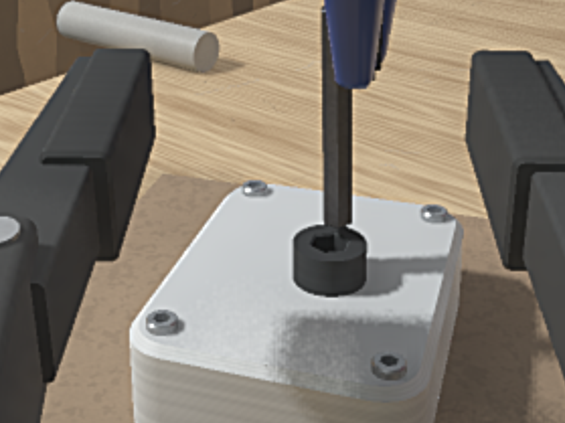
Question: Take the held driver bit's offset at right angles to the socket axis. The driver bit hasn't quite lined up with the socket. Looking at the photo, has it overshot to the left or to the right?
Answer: It has overshot to the right.
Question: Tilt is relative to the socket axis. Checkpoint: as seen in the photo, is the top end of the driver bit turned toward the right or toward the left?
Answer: left
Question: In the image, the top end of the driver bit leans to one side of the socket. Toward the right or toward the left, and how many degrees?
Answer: Toward the left, 2°
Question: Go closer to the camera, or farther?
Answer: Closer.
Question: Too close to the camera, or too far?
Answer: Too far.
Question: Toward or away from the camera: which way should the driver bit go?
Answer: Toward the camera
